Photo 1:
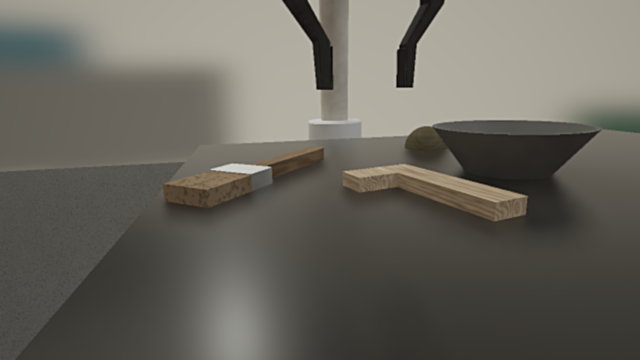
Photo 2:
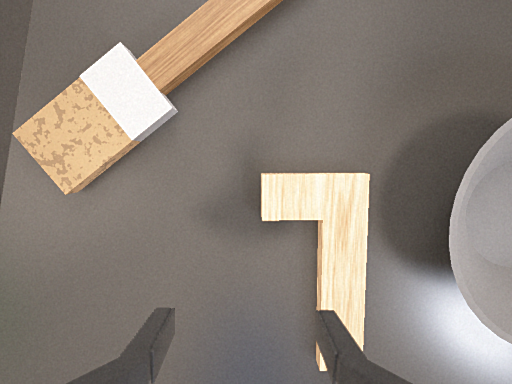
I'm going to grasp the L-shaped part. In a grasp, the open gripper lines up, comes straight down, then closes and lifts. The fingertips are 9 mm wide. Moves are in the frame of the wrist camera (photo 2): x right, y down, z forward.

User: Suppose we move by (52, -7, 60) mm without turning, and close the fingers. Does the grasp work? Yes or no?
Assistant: No

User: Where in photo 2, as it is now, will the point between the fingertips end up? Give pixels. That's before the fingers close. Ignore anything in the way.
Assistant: (345, 262)

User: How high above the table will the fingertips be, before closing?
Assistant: 12 mm

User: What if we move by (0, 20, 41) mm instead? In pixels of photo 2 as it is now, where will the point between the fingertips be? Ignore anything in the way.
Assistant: (248, 326)

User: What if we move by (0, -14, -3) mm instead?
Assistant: (245, 283)

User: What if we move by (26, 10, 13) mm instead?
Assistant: (314, 332)
